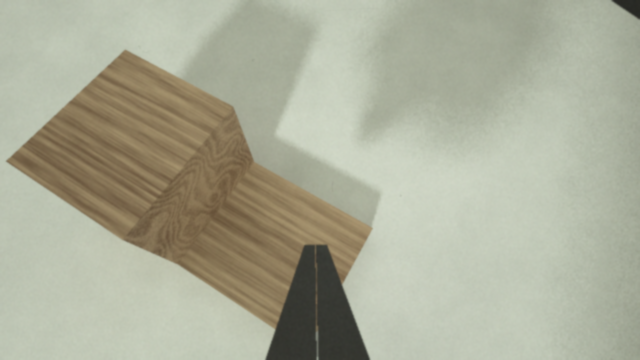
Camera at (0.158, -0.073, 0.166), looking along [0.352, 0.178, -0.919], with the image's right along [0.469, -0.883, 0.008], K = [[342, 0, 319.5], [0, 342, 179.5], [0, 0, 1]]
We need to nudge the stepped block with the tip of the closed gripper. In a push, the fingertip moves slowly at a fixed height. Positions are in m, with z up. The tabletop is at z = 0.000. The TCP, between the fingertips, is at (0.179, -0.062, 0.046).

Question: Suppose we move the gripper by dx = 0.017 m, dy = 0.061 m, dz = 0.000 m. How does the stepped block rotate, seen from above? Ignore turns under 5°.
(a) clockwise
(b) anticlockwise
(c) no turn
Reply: b

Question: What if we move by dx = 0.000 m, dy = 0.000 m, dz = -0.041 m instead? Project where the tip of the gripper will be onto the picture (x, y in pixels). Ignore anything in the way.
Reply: (316, 270)

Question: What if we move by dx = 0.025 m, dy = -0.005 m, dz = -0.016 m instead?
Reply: (354, 213)

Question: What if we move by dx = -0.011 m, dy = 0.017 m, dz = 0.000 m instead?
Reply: (258, 257)
